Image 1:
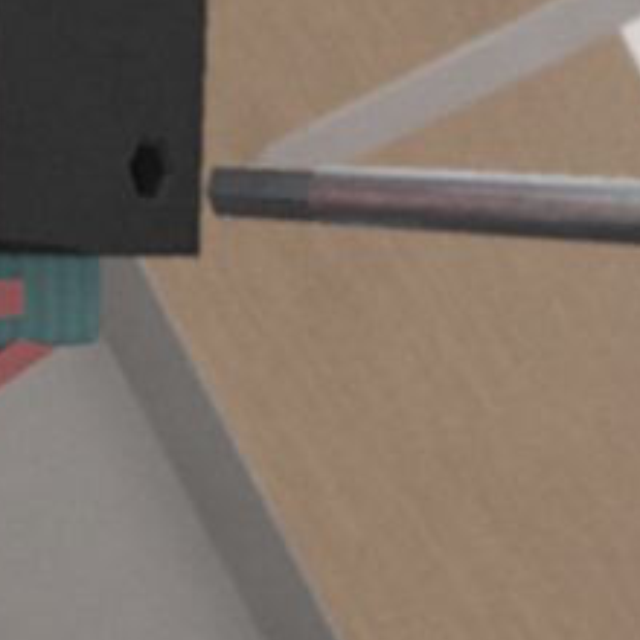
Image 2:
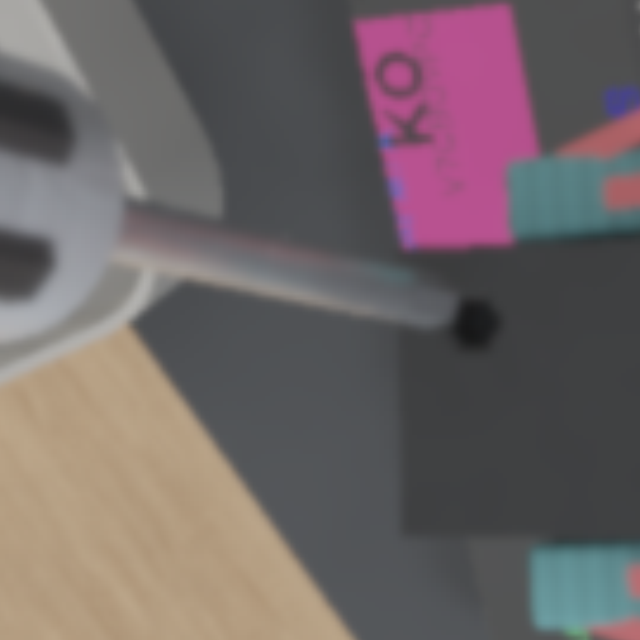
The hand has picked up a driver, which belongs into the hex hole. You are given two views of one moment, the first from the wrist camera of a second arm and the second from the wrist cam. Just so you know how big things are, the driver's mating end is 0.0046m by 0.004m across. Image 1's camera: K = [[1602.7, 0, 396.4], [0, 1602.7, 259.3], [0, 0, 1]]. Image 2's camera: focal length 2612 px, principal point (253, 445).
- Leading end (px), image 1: (219, 189)
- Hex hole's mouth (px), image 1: (152, 170)
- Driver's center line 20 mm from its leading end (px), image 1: (438, 201)
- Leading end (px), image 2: (436, 302)
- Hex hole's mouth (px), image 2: (471, 321)
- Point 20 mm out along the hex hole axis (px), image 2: (373, 318)
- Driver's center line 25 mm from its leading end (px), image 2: (314, 273)
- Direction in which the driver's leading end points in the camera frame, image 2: [0.45, 0.04, 0.89]
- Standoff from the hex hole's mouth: 0.64 cm
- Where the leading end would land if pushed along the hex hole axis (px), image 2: (466, 303)
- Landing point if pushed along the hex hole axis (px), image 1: (155, 190)
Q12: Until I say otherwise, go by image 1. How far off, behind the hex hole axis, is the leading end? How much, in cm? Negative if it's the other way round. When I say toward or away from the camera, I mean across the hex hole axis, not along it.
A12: +0.03
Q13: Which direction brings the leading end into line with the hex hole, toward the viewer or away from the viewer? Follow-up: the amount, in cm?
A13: 0.03 cm toward
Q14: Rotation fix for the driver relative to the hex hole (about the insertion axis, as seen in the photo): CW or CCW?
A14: CW
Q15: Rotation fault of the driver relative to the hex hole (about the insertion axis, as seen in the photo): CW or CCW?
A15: CCW
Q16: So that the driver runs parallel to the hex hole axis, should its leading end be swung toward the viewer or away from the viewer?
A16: Toward
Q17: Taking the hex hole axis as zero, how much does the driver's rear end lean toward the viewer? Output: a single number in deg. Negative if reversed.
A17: +2
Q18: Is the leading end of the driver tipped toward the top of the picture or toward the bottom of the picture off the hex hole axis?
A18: Up
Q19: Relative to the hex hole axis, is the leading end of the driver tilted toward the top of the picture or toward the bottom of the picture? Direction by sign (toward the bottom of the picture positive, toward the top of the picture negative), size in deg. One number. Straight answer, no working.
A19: -4
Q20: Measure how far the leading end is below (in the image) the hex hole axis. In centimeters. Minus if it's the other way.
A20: +0.17
